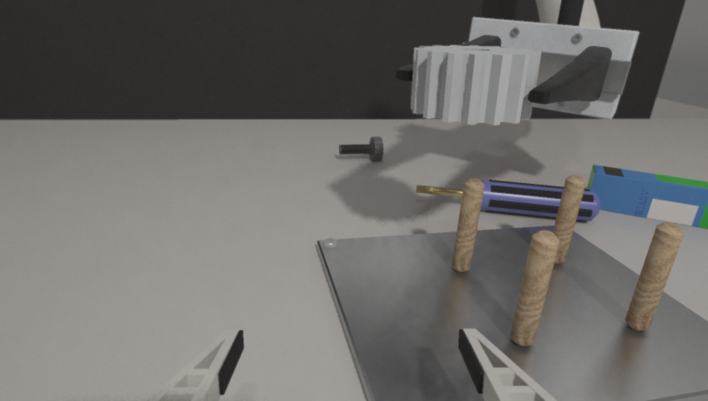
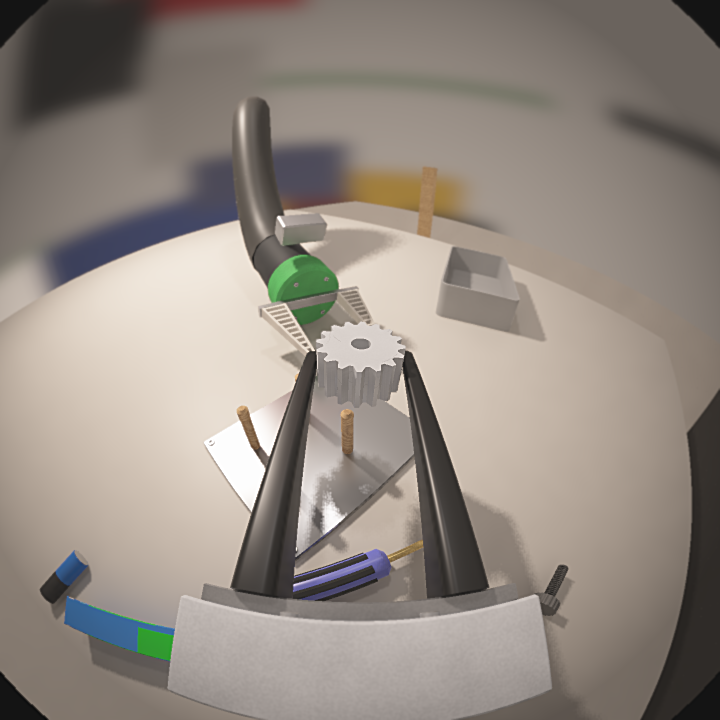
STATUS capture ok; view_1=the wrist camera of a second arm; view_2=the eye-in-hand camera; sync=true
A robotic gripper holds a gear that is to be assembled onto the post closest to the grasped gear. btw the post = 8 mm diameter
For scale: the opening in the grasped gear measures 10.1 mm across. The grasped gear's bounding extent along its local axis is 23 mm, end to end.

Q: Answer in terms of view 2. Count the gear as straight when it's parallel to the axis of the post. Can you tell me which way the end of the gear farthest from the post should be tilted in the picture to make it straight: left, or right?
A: Left

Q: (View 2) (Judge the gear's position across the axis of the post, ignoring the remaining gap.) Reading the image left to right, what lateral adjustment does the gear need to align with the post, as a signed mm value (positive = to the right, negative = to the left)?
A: -6.2 mm

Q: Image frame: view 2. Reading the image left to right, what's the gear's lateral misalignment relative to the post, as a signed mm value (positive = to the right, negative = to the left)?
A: +6.2 mm

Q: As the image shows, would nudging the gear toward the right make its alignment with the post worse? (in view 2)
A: Yes
